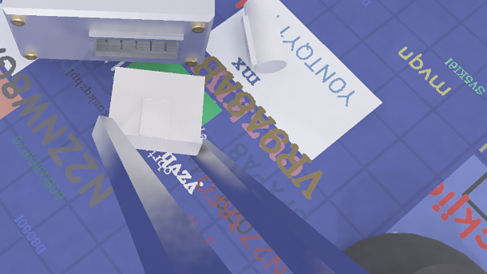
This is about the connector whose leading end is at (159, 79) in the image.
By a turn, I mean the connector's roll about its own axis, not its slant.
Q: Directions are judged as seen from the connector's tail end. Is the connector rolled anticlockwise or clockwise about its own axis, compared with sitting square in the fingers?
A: Anticlockwise
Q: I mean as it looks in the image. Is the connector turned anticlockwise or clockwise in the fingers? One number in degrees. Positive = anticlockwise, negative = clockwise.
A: 27
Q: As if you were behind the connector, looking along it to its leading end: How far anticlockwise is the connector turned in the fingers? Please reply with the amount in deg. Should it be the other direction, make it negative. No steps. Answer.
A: 27
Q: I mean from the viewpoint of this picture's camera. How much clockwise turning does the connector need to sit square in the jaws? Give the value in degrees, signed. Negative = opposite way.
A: 27
